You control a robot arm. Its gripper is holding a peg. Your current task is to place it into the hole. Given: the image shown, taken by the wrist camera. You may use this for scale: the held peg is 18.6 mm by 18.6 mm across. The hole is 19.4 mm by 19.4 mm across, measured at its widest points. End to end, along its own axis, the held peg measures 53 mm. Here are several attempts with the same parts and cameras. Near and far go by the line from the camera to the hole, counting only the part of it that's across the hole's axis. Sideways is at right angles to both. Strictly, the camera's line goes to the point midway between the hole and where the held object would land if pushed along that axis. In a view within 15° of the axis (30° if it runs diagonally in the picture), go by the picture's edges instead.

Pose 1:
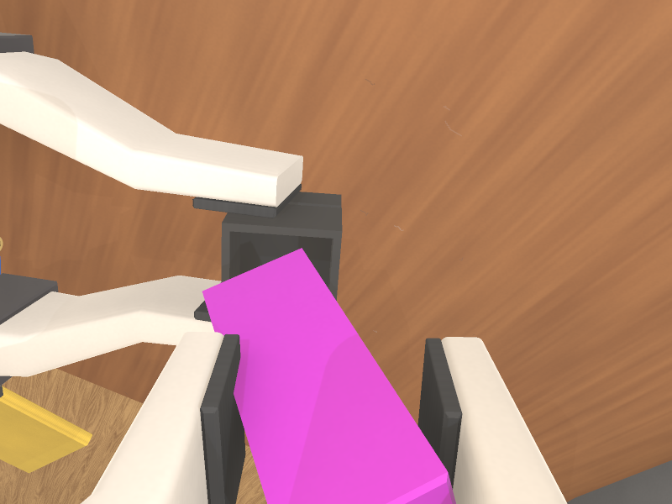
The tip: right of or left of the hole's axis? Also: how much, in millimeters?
1 mm left
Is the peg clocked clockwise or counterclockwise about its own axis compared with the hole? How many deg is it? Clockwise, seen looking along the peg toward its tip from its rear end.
21° counterclockwise
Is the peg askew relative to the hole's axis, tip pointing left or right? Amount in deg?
21° left
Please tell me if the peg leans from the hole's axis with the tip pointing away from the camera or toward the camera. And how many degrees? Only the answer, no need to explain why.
3° toward
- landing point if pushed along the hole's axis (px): (273, 288)

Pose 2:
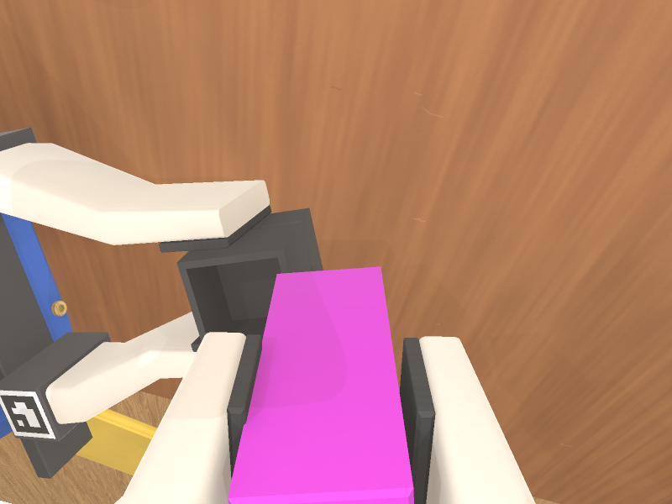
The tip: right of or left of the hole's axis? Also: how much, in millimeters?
16 mm right
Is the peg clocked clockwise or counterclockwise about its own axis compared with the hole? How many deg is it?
7° clockwise
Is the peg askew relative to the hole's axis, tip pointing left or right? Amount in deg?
8° left
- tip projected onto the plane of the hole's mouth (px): (338, 297)

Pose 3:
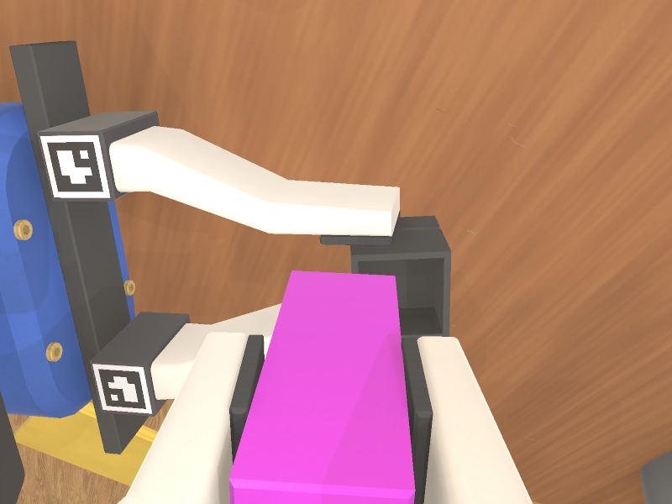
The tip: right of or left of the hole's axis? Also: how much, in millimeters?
13 mm left
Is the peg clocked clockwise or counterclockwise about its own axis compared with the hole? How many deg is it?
5° clockwise
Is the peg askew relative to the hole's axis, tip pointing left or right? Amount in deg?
3° right
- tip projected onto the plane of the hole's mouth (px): (341, 262)

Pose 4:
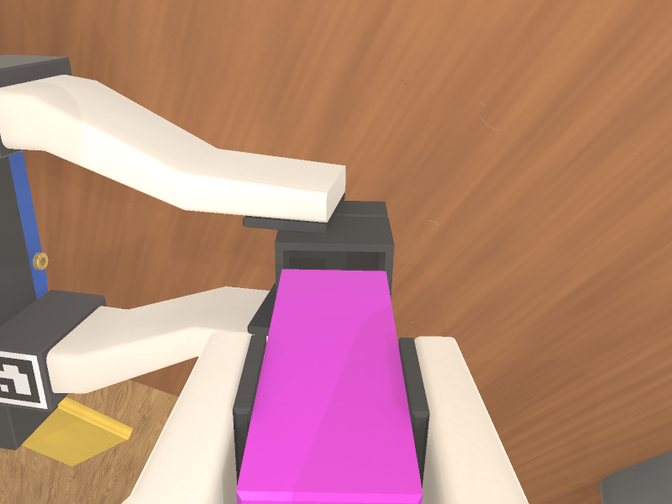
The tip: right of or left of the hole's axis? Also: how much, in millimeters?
0 mm
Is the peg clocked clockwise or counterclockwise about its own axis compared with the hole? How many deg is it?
0°
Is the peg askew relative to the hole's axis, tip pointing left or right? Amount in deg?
0°
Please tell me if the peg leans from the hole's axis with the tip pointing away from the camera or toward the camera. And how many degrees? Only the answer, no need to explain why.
0°
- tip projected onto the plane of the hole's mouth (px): (333, 296)

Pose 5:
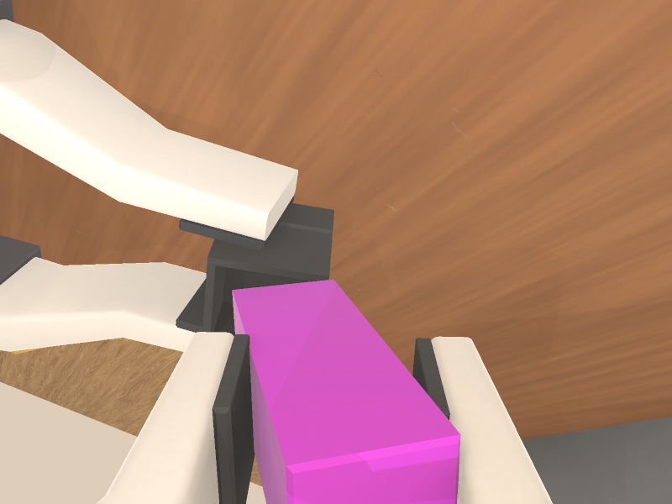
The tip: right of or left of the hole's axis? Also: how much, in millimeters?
5 mm right
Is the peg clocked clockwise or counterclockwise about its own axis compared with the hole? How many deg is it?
9° counterclockwise
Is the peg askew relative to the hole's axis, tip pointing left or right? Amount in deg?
13° left
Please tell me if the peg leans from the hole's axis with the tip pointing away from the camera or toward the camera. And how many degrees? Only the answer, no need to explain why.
20° away
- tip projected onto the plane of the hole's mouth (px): (288, 313)

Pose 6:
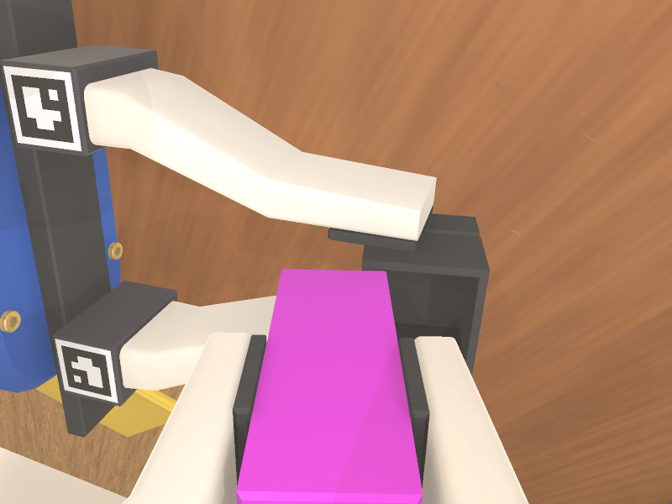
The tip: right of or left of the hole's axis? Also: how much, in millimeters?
16 mm left
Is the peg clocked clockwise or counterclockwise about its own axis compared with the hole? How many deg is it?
1° counterclockwise
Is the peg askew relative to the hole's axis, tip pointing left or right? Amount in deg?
6° left
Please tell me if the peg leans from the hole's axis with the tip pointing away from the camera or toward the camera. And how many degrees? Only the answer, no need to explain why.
2° away
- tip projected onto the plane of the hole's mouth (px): (333, 310)

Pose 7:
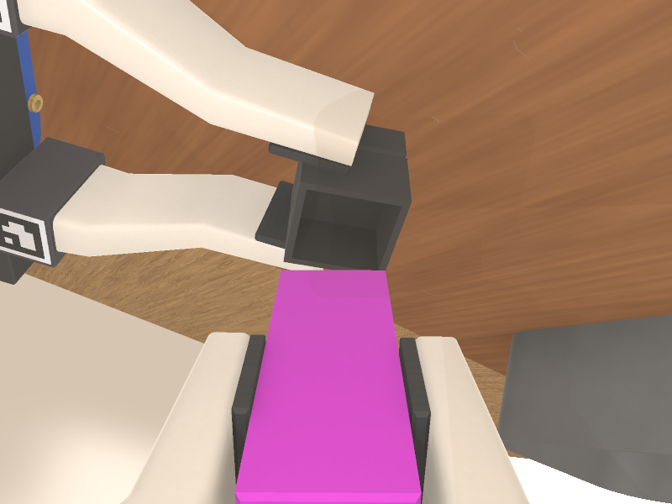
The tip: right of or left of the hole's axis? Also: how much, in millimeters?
2 mm left
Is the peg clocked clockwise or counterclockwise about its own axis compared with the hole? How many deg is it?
12° counterclockwise
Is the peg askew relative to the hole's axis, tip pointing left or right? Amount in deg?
1° left
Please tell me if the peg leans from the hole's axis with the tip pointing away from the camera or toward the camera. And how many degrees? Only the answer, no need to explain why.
20° away
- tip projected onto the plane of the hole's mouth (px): (336, 236)
